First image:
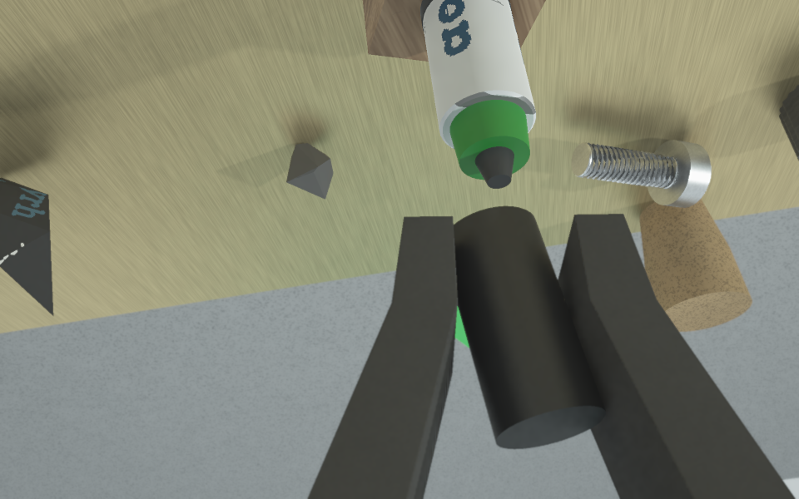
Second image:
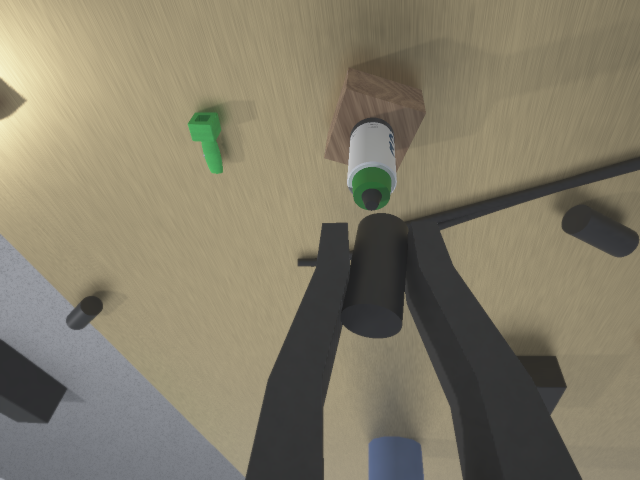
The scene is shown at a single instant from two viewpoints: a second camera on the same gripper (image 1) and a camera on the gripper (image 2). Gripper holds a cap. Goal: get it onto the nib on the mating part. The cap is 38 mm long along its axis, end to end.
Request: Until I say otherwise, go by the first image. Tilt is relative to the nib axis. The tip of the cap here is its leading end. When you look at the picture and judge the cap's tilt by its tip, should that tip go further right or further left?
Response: The tip should go further right.
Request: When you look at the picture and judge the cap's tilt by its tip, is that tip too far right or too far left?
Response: The tip is too far left.
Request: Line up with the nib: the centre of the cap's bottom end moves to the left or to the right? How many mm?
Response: 3.9 mm right
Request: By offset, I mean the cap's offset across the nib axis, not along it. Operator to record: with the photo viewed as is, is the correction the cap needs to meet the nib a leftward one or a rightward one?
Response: Rightward
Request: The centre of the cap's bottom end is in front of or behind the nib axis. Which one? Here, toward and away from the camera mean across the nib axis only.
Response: in front
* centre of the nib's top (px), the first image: x=499, y=181
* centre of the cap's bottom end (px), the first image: x=488, y=234
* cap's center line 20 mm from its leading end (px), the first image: x=518, y=328
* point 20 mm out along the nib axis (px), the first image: x=516, y=270
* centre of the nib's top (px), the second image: x=371, y=206
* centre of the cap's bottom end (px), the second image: x=382, y=231
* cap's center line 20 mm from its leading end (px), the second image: x=377, y=274
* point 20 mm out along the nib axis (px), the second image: x=371, y=243
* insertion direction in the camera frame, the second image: [0.10, -0.71, 0.70]
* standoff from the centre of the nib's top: 12.4 mm
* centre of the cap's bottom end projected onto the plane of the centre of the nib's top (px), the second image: x=382, y=208
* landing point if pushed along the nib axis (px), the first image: x=478, y=180
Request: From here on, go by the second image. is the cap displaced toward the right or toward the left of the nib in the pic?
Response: toward the right
